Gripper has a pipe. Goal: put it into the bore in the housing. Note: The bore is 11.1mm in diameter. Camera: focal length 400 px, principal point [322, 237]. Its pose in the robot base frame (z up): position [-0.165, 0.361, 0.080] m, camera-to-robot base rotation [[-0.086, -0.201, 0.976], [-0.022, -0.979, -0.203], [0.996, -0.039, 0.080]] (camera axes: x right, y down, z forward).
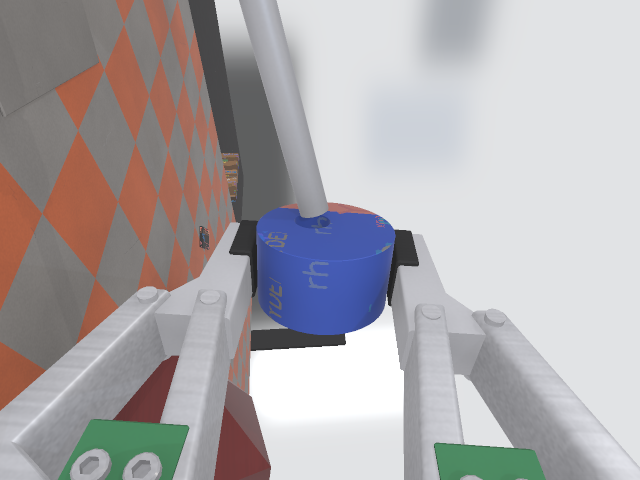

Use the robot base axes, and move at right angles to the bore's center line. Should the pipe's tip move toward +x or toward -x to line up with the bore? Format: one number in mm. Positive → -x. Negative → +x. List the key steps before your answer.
Move to the right ≈ -0.5 mm, along [-0.07, -0.07, 0.99]
Move further from the camera ≈ -4.3 mm, along [0.96, 0.25, 0.09]
x: -0.5 × -0.07 + -4.3 × 0.96 = -4.1 mm
=> 4.1

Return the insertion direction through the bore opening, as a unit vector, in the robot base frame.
[0.25, -0.97, -0.05]

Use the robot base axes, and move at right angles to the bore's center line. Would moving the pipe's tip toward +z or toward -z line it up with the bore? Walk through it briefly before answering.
Move to the right ≈ -0.5 mm, along [-0.07, -0.07, 0.99]
Move further from the camera ≈ -4.3 mm, along [0.96, 0.25, 0.09]
z: -0.5 × 0.99 + -4.3 × 0.09 = -0.9 mm
=> -z

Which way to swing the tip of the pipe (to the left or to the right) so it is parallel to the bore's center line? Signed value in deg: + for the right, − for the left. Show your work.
Tip at [314, 211]
50 mm back along its center line: [268, 38]
If it were straight, that would be at [323, 32]
The difference has a component of 55.1 px to the left
At about 3.86 px/mm, that's 55.1 / 3.86 = 14.3 mm
Its rear end leans asin(14.3 / 50) = 17° that way, so its tip points to the right
=> -17

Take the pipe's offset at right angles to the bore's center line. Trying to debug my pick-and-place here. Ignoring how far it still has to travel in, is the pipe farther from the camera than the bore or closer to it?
Farther

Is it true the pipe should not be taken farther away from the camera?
Yes

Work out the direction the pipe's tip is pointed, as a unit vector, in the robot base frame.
[0.22, -0.95, 0.23]

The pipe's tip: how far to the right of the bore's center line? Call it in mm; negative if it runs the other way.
0.5

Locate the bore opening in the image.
[312, 220]

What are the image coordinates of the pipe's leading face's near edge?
[314, 217]

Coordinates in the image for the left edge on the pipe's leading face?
[300, 214]

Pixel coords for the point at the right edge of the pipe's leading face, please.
[328, 208]

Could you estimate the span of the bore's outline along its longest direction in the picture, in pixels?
36

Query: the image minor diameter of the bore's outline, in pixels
15

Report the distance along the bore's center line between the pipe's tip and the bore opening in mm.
1.5 mm

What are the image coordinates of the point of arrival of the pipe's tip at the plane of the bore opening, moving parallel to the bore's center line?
[314, 215]
